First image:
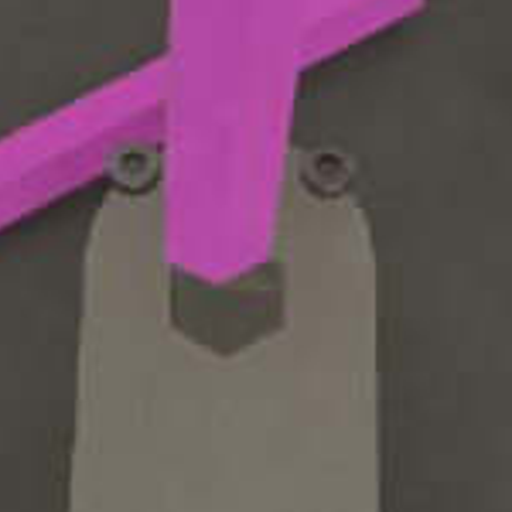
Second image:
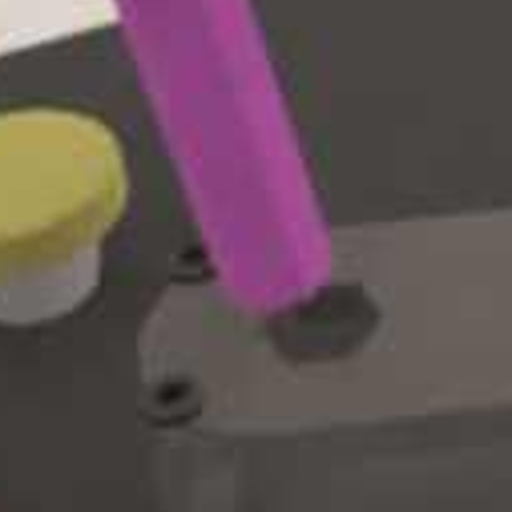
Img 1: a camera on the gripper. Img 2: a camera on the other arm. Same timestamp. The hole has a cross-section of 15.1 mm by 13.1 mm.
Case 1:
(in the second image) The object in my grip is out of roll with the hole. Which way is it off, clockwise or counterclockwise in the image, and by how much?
Counterclockwise, by 6°.
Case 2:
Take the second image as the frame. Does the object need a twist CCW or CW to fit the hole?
It needs a 6° twist CW.
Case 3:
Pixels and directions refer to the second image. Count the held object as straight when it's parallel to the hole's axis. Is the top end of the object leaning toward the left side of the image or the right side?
Left side
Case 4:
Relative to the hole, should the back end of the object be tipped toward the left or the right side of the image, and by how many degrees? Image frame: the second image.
Toward the right side, 8 degrees
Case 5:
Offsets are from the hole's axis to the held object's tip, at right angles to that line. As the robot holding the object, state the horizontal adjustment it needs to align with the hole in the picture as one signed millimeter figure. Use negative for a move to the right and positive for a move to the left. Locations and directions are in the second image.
-3.8 mm
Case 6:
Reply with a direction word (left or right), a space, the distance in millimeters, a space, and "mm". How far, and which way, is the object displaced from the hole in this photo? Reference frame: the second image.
left 3.8 mm
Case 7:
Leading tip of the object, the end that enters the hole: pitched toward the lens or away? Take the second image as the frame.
Toward the lens
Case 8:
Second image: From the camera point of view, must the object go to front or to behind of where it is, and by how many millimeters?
To behind, 0.6 mm
